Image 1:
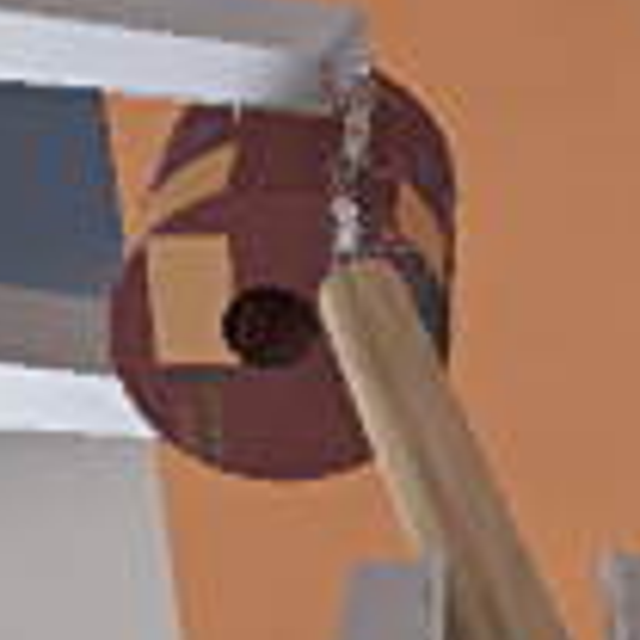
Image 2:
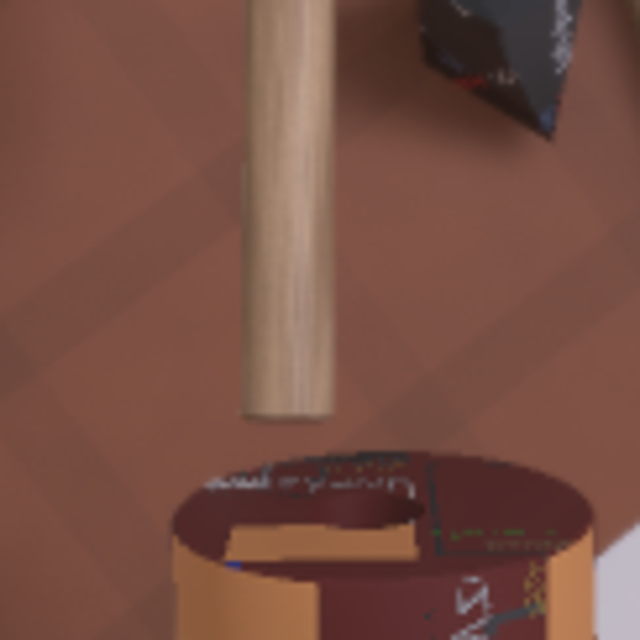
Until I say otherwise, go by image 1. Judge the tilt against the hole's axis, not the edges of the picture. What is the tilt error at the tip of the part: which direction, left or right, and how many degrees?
Left, 16°
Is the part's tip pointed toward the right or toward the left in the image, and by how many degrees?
Toward the left, 16°
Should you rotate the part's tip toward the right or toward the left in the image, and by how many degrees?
Toward the right, 16°
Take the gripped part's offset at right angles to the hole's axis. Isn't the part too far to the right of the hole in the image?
Yes
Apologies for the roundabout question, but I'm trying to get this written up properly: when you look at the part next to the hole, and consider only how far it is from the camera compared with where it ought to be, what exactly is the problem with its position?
It's too close to the camera
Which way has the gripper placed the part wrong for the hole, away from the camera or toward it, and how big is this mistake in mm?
Toward the camera, 9 mm.
